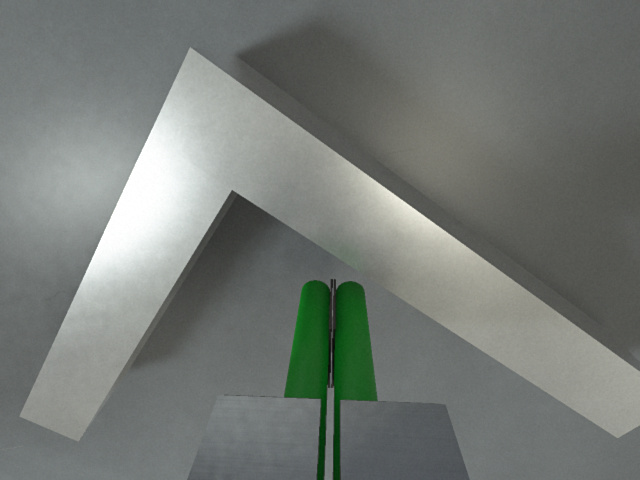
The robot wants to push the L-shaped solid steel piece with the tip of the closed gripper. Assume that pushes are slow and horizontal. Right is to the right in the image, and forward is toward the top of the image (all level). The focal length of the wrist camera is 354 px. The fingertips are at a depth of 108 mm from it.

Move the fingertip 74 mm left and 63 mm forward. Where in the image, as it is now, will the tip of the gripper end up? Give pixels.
[26, 81]

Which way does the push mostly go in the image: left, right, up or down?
left

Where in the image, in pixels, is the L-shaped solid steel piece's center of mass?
[304, 272]

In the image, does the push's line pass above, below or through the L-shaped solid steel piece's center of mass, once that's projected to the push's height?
Through it

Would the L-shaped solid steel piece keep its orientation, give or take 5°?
Yes
